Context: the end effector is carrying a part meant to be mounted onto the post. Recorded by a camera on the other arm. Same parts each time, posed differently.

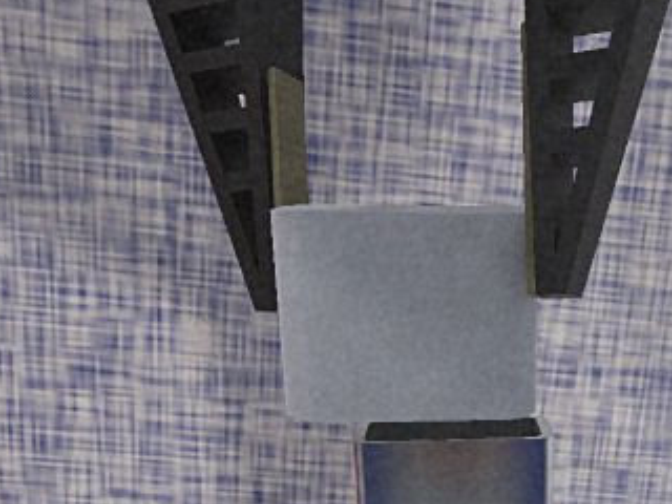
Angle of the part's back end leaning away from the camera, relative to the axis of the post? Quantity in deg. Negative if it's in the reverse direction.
0

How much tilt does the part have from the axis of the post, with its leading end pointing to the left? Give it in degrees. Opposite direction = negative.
+1

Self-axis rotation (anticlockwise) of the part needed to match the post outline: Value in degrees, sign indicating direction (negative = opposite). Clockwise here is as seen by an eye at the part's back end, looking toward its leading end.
-1

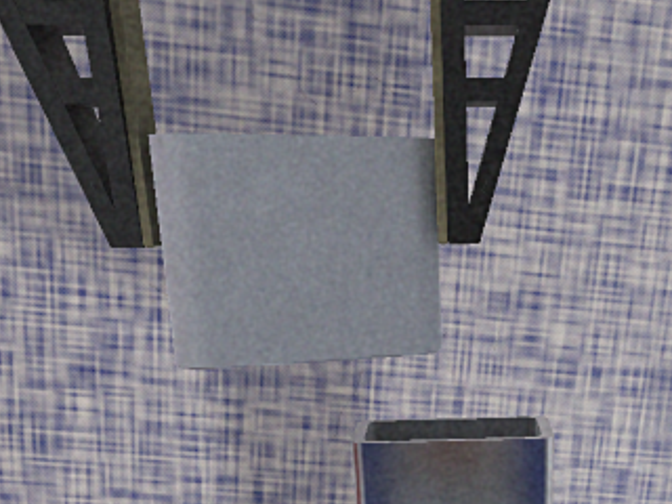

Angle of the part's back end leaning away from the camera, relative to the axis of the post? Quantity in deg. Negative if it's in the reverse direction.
+3

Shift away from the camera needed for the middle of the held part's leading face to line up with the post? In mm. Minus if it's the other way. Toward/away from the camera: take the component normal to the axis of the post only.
+1.2

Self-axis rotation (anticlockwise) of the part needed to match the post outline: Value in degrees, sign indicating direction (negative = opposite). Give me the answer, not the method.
-16

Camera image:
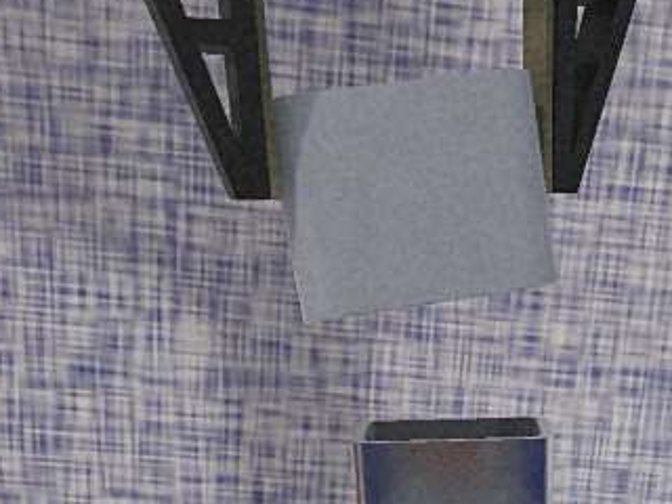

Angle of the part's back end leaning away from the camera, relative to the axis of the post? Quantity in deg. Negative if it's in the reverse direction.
+8

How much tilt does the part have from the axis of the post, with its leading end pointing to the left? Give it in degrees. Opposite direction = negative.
-8

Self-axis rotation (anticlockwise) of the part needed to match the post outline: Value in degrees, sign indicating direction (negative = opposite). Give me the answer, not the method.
-5

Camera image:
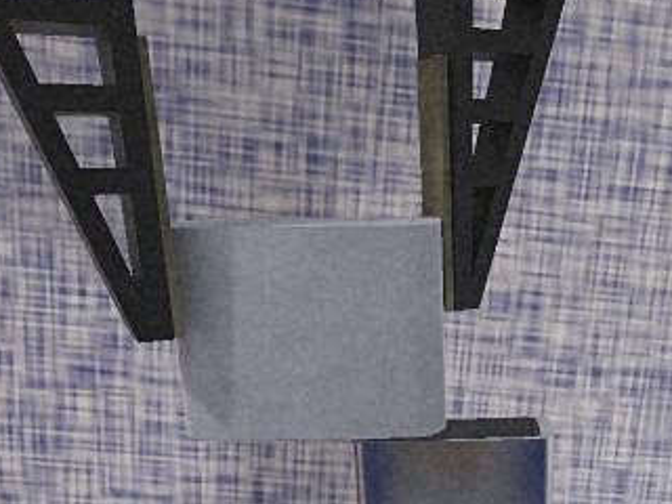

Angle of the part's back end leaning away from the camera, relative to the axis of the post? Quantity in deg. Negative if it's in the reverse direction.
0

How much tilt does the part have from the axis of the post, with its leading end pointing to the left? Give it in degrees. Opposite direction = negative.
0

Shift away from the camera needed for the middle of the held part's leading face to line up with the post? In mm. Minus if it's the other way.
+1.2

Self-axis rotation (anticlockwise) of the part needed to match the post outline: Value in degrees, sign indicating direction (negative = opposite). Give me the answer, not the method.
+1

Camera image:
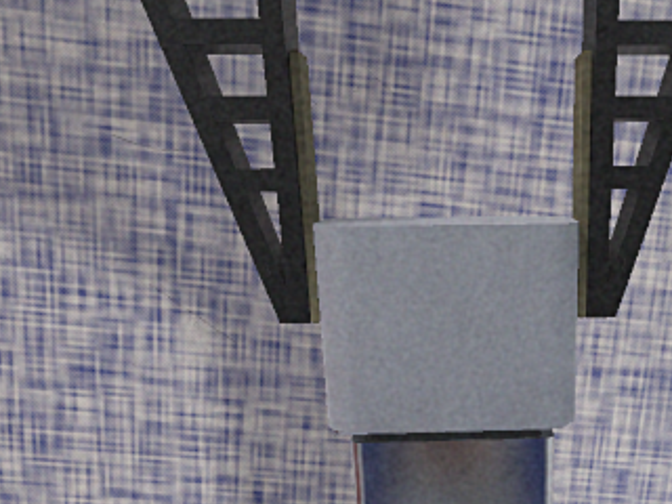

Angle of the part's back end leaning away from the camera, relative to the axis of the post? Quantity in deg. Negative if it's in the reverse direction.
0

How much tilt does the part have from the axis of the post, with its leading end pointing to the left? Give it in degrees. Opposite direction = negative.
0

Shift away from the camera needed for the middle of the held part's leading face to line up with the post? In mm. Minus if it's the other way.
0.0

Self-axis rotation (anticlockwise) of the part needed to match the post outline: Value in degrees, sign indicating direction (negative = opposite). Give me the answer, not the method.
0
